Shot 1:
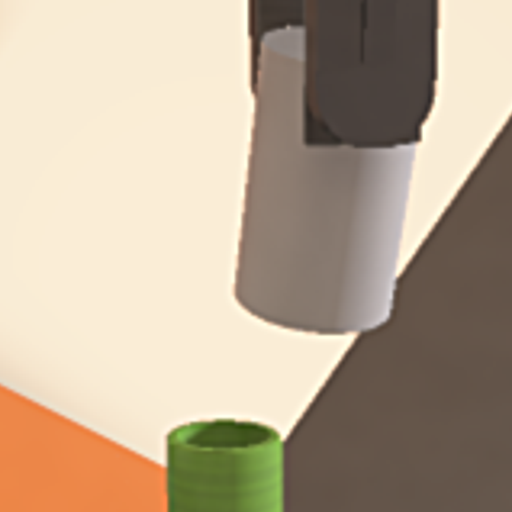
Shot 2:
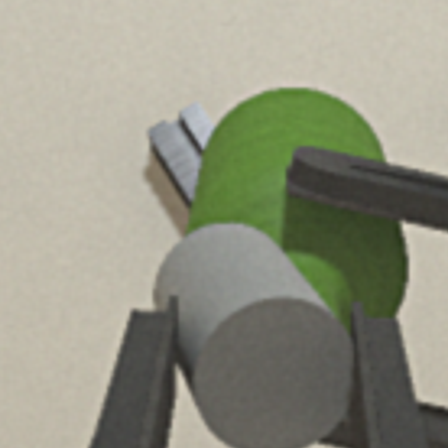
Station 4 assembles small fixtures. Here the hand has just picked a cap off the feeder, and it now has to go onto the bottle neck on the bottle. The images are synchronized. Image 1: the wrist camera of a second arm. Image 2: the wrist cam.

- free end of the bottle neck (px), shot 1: (223, 434)
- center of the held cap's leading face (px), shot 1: (311, 301)
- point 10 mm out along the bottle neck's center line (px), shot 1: (223, 340)
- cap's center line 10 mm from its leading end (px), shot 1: (323, 216)
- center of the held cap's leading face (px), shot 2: (223, 291)
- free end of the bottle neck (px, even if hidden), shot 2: (296, 345)
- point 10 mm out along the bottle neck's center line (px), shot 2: (296, 378)
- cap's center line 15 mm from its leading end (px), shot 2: (249, 333)
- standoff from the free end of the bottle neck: 0.012 m
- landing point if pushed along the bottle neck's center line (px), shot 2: (226, 257)
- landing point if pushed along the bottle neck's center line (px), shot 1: (310, 403)
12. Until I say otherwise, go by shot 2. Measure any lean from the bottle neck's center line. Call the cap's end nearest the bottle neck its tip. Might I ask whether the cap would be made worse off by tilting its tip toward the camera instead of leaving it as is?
No
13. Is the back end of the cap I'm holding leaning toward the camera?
Yes.
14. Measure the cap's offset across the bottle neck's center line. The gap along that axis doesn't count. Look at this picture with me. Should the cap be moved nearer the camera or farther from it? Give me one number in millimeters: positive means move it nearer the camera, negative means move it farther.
-12 mm
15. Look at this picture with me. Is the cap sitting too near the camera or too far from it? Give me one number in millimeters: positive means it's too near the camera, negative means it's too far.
+12 mm
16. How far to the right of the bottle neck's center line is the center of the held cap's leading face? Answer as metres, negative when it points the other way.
-0.010
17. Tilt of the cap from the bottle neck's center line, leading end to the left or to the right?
left
